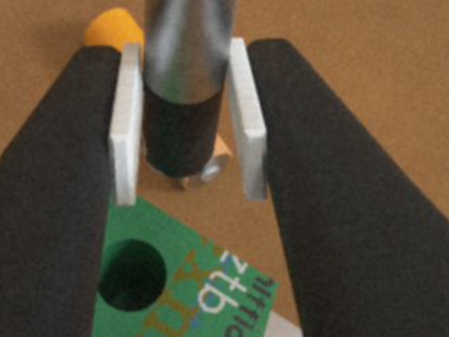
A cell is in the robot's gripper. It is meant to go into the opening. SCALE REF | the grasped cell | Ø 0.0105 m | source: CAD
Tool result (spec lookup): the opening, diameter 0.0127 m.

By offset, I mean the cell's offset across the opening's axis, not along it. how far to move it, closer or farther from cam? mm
closer, 4 mm

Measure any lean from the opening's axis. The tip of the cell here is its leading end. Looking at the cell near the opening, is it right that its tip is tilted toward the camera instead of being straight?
Yes

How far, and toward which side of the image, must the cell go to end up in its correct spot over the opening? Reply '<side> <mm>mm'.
left 8mm

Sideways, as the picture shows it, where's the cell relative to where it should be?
Too far right

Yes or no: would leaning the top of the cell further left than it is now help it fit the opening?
yes
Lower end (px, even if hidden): (177, 144)
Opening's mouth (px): (130, 274)
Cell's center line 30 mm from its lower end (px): (188, 19)
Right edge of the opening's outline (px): (166, 272)

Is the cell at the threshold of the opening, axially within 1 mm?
No
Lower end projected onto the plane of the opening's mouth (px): (176, 251)
